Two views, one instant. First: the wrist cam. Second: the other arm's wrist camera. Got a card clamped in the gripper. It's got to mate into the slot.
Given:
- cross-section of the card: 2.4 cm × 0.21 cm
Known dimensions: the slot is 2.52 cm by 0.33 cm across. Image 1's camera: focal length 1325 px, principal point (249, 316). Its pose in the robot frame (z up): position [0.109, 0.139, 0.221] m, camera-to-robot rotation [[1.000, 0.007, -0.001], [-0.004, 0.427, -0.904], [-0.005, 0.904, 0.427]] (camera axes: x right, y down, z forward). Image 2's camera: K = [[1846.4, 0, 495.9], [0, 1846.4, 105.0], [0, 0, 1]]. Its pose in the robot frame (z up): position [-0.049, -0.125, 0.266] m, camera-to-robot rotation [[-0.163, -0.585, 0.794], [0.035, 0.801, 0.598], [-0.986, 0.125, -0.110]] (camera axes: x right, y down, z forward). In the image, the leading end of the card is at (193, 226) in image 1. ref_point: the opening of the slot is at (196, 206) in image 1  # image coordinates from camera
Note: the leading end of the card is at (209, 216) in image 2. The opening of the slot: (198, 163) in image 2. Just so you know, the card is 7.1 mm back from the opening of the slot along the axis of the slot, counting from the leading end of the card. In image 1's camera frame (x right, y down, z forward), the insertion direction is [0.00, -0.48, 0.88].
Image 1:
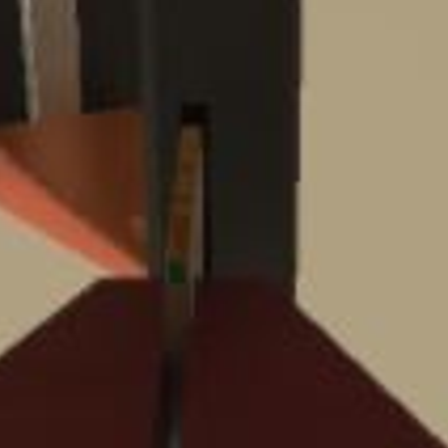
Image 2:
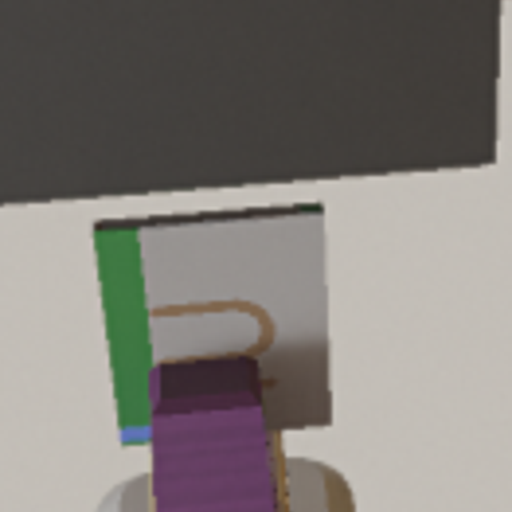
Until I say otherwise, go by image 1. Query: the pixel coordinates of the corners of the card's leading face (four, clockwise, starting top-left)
(182, 126), (201, 126), (204, 319), (186, 319)
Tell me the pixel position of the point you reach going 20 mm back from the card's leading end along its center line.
(185, 311)
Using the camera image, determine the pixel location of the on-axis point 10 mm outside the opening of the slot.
(192, 242)
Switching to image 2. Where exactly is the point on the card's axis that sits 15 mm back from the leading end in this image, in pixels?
(218, 321)
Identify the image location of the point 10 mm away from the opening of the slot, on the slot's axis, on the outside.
(205, 238)
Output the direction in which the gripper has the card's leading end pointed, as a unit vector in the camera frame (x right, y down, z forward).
[0.03, -0.81, -0.59]
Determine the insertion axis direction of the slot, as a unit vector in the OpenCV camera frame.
[0.02, -0.81, -0.59]
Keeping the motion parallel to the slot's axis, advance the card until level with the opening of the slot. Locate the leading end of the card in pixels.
(204, 162)
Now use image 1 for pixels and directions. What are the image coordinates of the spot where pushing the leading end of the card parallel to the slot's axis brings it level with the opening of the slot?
(196, 201)
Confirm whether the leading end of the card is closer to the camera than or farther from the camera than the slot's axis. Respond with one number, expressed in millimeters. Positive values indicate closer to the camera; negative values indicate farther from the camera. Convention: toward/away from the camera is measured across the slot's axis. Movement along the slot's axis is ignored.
1
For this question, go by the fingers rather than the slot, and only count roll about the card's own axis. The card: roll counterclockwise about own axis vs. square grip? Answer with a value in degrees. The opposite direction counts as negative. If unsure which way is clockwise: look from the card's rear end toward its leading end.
0
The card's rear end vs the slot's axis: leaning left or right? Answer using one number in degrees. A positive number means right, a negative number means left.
0
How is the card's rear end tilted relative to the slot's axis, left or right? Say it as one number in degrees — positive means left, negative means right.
0
